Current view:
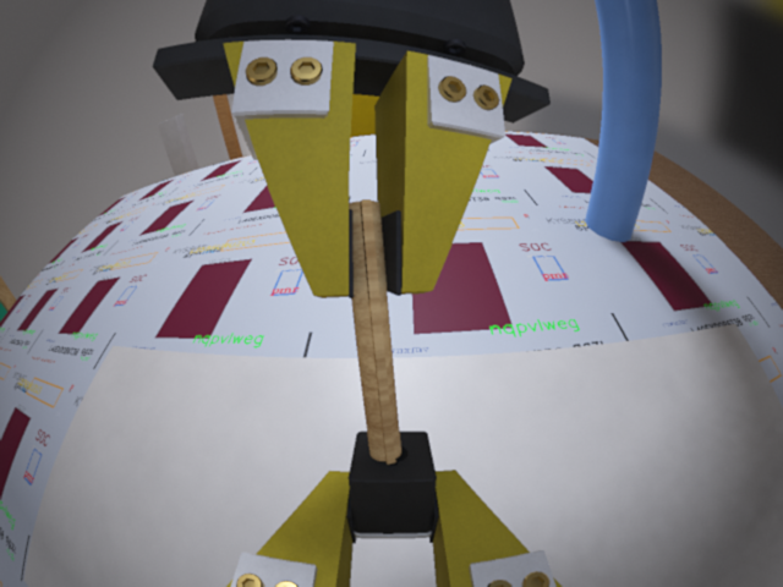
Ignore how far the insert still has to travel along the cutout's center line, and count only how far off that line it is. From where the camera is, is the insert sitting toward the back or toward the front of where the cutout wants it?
front
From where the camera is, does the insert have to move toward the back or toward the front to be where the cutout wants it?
back
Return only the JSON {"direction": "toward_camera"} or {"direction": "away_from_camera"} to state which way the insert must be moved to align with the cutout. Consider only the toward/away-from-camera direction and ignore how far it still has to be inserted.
{"direction": "away_from_camera"}
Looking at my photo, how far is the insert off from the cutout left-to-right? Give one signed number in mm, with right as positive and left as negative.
-1.7 mm
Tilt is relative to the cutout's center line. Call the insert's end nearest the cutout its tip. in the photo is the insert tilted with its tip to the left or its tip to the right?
right
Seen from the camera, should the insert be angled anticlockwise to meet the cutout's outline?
No
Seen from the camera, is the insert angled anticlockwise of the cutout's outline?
Yes
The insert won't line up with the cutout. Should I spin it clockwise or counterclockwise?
Spin it 16° clockwise.
